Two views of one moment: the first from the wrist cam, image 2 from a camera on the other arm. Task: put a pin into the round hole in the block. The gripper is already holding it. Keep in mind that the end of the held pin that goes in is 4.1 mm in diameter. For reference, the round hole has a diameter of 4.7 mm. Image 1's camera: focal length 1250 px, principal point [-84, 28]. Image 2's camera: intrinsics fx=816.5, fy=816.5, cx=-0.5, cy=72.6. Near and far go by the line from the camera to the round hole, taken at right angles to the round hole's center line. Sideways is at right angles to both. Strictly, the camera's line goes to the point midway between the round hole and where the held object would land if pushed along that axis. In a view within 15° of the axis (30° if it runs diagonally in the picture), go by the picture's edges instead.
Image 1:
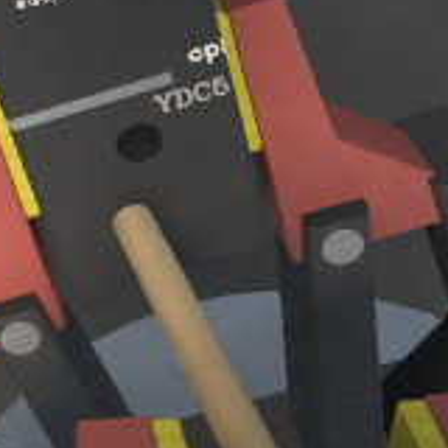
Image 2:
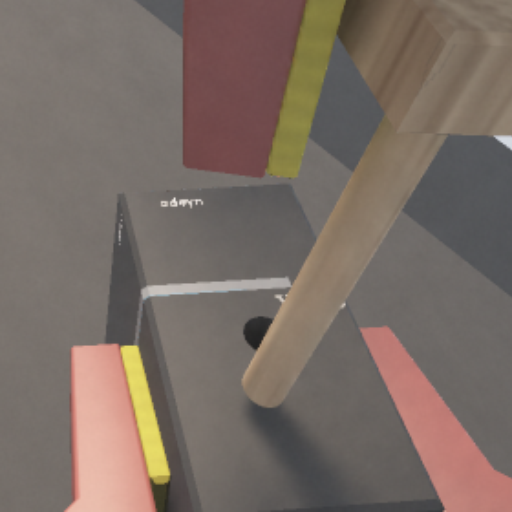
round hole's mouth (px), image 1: [139, 143]
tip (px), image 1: [131, 219]
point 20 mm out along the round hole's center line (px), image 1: [187, 281]
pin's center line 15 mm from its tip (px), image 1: [185, 323]
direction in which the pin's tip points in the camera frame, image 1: [-0.18, -0.51, 0.84]
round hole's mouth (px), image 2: [266, 335]
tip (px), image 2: [262, 388]
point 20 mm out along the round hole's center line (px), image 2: [304, 203]
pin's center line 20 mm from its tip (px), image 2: [337, 260]
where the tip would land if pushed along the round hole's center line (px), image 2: [258, 401]
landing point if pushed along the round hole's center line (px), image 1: [127, 205]
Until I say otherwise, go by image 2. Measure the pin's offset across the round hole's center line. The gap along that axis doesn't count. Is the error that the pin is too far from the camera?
No
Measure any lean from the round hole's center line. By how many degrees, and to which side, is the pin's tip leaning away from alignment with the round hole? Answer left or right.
7 degrees, left
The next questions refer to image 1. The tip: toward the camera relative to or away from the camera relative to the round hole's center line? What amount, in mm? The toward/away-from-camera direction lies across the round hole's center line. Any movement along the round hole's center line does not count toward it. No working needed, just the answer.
away, 7 mm
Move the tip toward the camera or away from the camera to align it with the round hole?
toward
